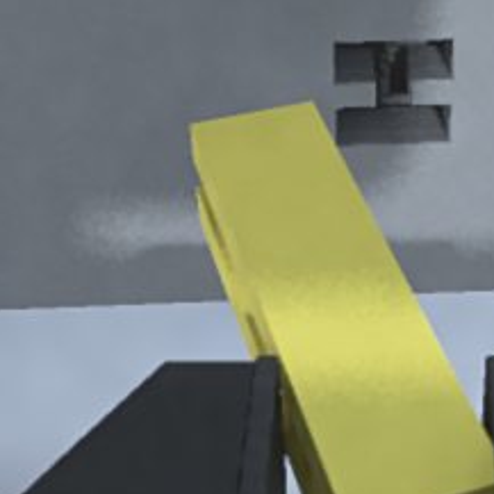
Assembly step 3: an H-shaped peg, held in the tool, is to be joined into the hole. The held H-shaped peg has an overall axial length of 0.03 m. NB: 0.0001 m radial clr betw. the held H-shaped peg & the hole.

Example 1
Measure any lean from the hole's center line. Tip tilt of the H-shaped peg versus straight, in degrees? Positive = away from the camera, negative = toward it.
-8°

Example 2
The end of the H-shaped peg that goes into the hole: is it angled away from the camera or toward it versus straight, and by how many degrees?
Toward the camera, 8°

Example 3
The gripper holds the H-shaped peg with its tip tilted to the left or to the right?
The tip is tilted to the left.

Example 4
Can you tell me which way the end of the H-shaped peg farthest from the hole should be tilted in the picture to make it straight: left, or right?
Left

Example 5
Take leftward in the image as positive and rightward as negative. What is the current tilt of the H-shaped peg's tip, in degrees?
16°

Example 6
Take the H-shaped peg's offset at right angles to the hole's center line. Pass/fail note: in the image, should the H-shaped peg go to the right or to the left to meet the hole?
To the right

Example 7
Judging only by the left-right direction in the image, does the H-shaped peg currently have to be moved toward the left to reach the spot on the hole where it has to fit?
No
